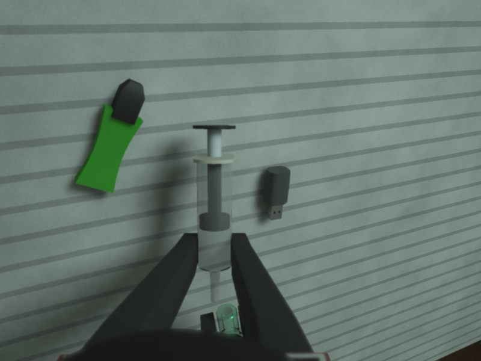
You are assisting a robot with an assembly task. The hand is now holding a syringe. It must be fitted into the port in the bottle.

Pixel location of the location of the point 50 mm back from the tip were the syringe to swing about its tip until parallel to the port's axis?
(200, 223)
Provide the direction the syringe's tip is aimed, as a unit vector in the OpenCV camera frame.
[-0.01, 0.99, 0.17]
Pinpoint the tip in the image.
(214, 300)
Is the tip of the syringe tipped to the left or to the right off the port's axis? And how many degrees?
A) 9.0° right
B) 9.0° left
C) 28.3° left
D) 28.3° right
B
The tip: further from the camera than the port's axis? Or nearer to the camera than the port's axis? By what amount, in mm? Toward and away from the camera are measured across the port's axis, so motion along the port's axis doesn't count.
further, 2 mm
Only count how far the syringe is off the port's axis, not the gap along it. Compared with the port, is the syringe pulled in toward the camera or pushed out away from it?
Pushed out
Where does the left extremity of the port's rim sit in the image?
(220, 312)
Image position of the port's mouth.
(226, 311)
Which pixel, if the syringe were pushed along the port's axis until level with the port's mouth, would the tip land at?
(216, 309)
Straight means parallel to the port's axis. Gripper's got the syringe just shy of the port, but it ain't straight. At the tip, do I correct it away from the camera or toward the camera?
Away
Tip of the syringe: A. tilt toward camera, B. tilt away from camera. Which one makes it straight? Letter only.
B
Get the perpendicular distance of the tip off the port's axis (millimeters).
5 mm
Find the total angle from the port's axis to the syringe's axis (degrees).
20.5°
